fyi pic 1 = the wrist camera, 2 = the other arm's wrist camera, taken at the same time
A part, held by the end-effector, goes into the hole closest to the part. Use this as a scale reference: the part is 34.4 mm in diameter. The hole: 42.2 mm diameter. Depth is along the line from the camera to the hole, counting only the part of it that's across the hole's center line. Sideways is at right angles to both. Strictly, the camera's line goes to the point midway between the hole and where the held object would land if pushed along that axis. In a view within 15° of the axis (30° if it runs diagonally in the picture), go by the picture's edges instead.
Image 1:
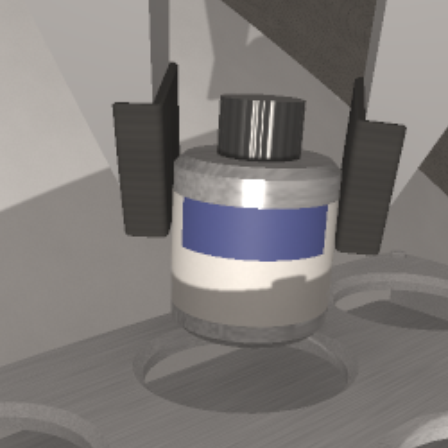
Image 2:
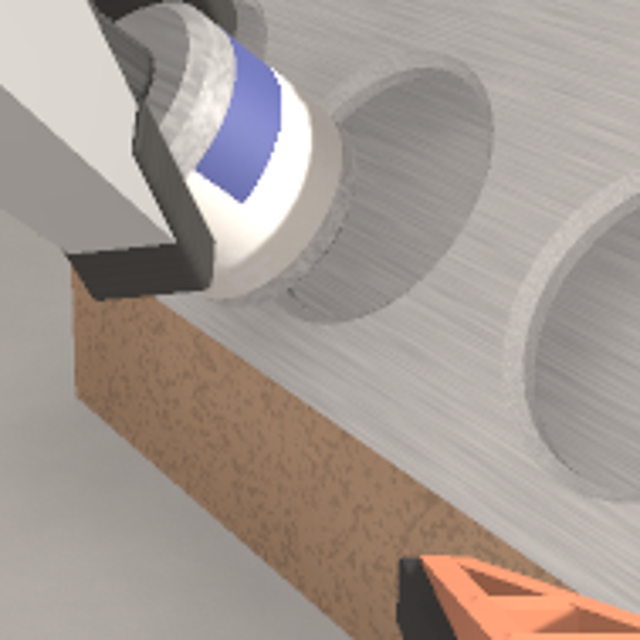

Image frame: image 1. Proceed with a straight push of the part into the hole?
Not yet. Shift the part 15 mm closer to the camera. Then push it straight in.
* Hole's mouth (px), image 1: [245, 360]
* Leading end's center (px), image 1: [248, 319]
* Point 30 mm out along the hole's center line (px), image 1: [248, 215]
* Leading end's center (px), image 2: [278, 215]
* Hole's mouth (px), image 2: [367, 184]
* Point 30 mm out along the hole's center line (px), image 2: [232, 91]
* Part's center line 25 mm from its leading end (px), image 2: [168, 137]
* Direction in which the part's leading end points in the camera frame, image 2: [0.69, 0.44, 0.58]
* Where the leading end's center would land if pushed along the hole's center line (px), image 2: [290, 223]
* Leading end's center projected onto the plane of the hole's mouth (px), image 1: [248, 332]
